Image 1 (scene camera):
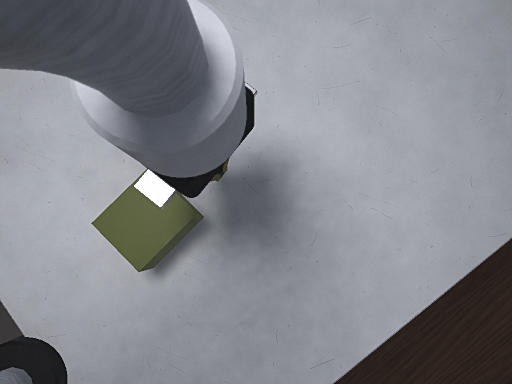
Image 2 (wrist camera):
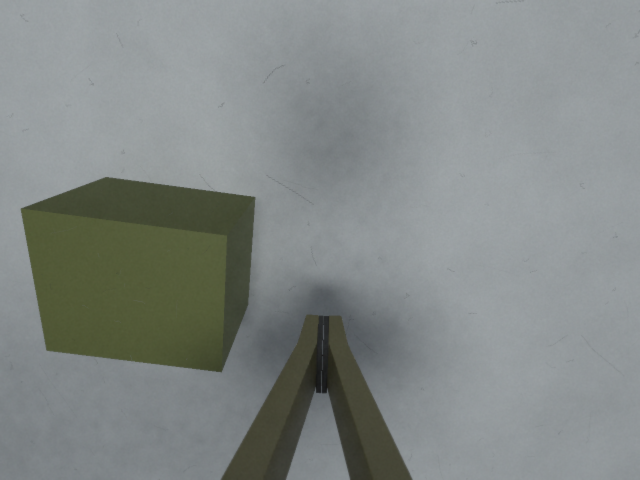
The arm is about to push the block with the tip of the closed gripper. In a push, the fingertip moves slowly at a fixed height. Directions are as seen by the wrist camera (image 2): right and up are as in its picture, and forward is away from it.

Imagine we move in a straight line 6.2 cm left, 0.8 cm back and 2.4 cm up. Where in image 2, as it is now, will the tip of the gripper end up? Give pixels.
(170, 282)

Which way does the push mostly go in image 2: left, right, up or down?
left

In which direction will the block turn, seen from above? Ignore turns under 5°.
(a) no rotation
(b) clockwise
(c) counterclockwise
c

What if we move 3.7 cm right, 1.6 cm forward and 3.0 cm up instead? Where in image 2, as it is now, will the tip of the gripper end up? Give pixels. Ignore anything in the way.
(401, 264)
